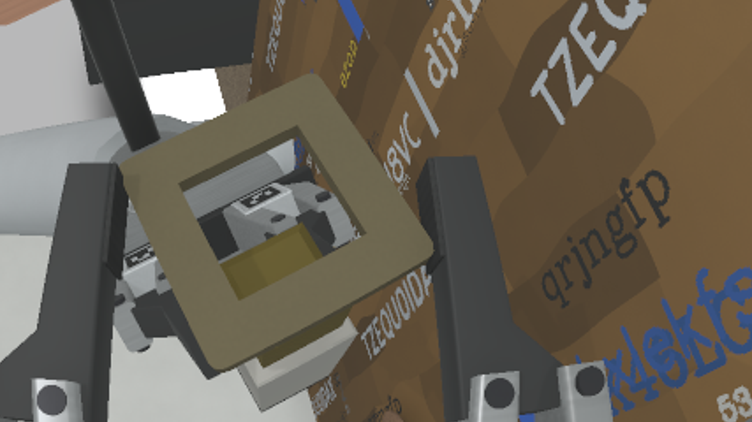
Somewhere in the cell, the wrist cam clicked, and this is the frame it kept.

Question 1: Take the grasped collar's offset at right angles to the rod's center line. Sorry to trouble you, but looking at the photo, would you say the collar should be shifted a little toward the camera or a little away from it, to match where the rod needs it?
toward
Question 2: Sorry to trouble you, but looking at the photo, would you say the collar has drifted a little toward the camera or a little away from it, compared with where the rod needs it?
away
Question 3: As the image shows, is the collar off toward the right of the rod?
No
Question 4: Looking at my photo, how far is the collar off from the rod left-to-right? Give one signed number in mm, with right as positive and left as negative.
-2.5 mm
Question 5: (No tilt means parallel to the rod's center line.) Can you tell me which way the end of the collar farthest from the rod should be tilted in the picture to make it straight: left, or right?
Right
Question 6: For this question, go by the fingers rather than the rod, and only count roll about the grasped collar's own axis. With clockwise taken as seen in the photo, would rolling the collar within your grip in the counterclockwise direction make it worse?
Yes
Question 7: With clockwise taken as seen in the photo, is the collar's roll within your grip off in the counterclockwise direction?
Yes
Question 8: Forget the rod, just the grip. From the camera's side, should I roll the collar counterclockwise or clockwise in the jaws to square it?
clockwise
